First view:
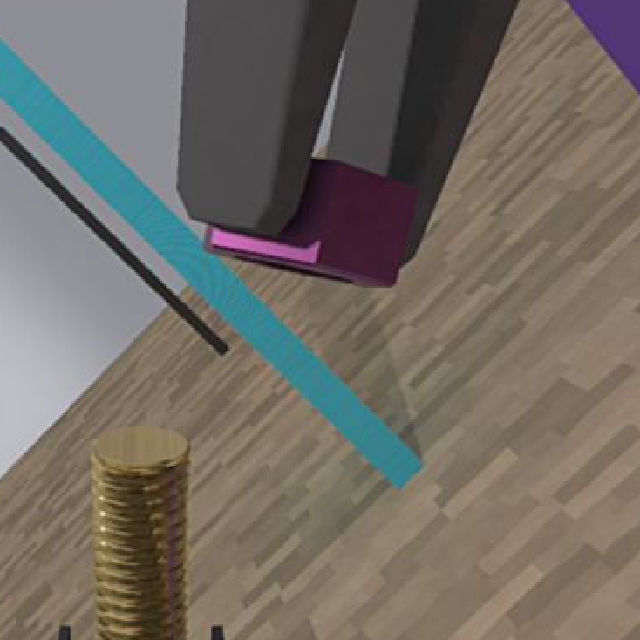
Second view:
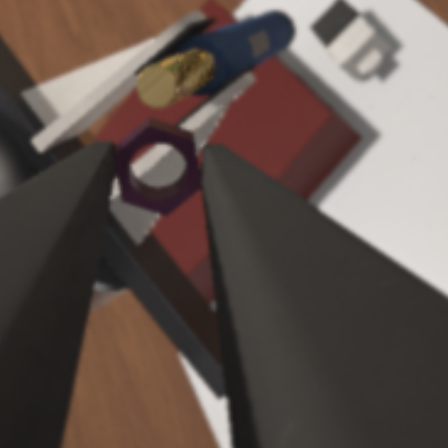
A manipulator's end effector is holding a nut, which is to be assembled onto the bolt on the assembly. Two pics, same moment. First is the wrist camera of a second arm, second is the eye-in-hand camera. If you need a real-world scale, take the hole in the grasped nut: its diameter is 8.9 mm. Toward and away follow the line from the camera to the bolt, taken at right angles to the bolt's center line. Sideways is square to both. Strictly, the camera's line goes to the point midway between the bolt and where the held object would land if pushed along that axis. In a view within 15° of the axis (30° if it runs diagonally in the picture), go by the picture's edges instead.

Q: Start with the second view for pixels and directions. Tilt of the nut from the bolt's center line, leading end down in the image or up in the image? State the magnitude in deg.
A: Up, 10°
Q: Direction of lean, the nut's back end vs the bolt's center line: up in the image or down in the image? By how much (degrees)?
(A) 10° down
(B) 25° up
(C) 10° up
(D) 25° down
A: A
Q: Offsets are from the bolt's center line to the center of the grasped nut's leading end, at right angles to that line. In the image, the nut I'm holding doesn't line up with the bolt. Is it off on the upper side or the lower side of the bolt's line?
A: lower
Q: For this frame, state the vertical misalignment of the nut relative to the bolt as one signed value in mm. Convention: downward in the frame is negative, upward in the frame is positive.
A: -11.0 mm
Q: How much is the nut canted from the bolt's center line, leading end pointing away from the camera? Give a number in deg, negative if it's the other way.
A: 16
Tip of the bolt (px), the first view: (141, 443)
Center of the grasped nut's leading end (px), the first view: (293, 269)
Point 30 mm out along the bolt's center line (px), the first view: (141, 31)
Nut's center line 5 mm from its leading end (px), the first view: (310, 198)
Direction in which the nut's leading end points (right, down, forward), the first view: [-0.21, 0.97, 0.12]
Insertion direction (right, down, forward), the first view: [0.00, 0.93, 0.37]
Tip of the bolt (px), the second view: (156, 86)
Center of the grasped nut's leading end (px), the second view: (158, 160)
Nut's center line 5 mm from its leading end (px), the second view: (158, 168)
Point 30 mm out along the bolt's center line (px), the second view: (86, 119)
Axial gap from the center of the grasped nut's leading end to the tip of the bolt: 14.3 mm
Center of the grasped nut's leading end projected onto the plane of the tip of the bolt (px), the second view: (184, 141)
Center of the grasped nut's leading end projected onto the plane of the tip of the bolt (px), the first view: (283, 454)
